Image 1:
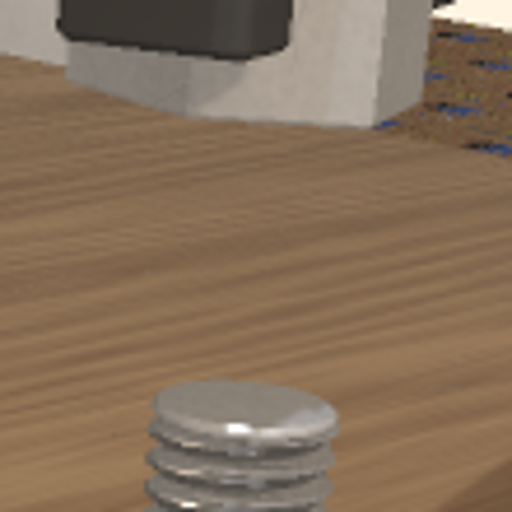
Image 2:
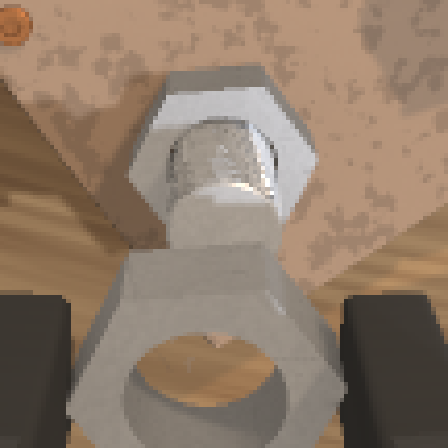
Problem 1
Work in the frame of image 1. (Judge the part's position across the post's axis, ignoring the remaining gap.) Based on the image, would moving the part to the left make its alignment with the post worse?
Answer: Yes

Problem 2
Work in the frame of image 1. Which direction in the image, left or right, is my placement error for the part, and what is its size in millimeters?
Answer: Left, 1.5 mm

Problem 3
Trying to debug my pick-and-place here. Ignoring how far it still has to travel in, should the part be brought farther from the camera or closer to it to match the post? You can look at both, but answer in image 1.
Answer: Closer

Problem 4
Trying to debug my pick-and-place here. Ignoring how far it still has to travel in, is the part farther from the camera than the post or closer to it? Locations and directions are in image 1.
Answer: Farther

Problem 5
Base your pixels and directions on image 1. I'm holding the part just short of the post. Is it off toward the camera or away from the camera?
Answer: It's off away from the camera.
